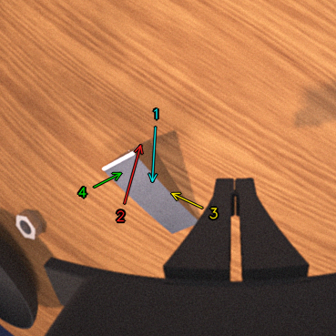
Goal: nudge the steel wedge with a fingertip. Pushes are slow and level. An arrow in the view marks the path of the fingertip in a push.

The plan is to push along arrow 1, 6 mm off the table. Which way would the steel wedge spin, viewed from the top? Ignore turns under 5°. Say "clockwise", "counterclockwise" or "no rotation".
counterclockwise
